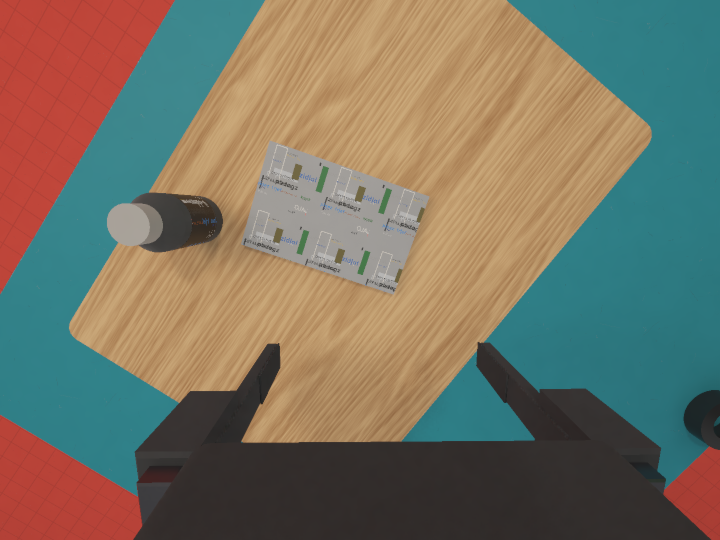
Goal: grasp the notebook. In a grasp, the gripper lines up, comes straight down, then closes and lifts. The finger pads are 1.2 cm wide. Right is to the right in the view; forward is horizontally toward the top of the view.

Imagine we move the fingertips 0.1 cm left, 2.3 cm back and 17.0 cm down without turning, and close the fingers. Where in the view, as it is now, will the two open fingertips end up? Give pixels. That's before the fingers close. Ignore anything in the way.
[318, 303] and [414, 303]

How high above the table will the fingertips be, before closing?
0.7 cm

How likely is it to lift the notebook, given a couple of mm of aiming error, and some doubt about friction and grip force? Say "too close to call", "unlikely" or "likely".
unlikely
